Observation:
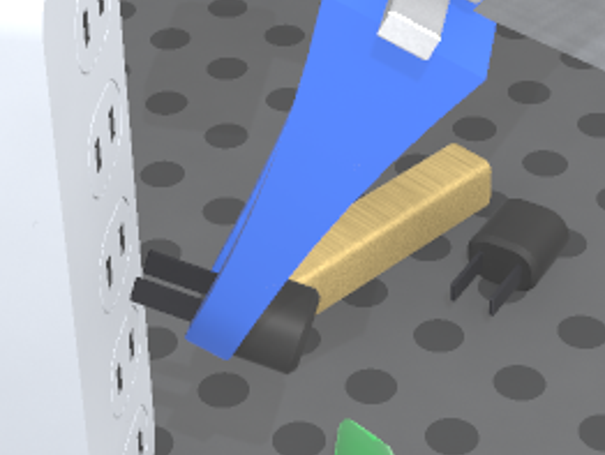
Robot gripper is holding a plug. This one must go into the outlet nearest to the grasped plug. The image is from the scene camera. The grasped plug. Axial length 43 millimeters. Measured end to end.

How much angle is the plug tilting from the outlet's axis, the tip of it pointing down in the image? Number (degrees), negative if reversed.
-14

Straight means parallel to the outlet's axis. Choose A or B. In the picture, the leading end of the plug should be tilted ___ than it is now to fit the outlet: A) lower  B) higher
A

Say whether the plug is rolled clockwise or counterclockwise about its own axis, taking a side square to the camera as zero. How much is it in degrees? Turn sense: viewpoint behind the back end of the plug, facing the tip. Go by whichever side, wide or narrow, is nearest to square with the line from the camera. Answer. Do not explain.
Counterclockwise, 34°

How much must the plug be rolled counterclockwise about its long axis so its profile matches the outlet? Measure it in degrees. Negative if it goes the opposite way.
8

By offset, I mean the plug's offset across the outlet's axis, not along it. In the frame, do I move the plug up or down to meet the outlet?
up

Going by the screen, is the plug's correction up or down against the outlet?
The correction is up on the screen.

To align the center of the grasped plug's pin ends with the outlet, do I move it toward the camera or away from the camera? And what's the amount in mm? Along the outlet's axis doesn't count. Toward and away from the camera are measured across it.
Unclear from this view: probably between 6.0 mm toward and 4.0 mm away. A closer look or another angle would help.

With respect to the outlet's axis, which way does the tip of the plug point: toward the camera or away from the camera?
Toward

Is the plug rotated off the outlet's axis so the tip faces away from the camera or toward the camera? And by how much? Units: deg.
Toward, 8°
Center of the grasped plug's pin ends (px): [139, 274]
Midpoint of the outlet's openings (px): [115, 255]
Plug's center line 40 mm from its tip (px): [296, 329]
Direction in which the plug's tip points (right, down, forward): [-0.94, -0.32, 0.06]
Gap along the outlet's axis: 5.4 mm
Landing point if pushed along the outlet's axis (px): [117, 272]
